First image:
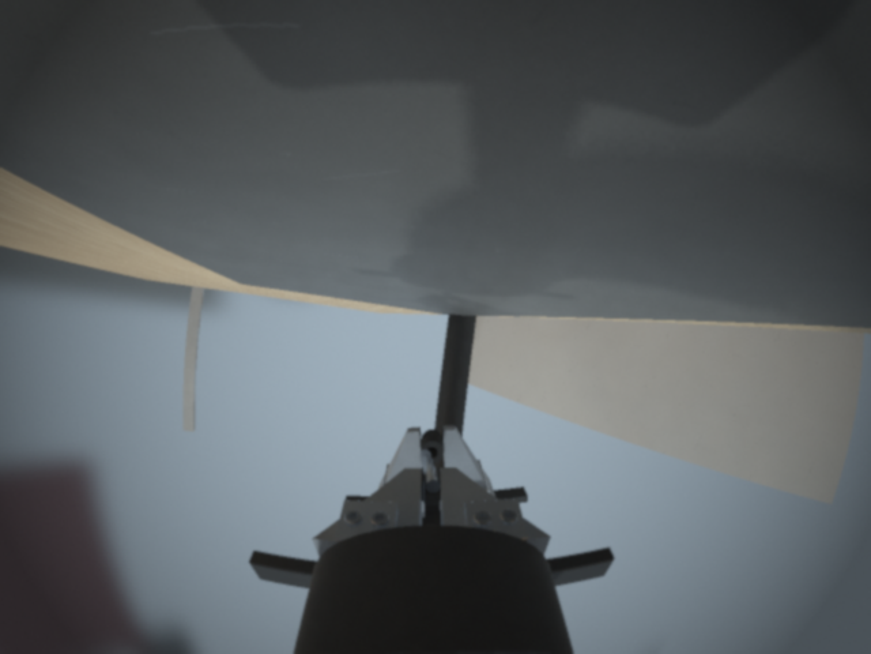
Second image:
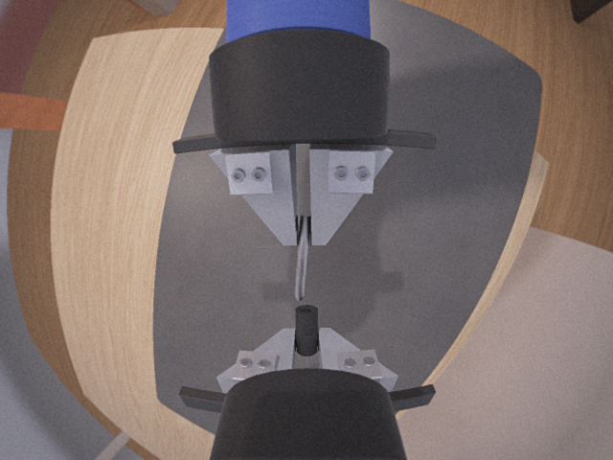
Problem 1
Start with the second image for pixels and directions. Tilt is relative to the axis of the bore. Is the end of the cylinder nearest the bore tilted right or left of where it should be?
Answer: left
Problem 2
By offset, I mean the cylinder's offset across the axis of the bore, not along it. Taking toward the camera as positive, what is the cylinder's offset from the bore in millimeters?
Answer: -1 mm
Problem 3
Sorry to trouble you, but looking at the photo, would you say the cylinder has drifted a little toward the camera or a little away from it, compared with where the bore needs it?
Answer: away
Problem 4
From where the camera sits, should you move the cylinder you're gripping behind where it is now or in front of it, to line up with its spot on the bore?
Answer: In front
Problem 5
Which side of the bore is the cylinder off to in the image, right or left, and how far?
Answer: Left, 4 mm
